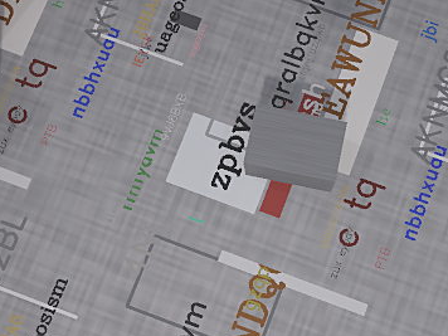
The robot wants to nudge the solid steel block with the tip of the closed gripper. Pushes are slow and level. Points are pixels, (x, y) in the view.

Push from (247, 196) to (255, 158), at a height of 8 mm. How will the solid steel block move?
It slides, and turns clockwise by about 20° (seen from above).
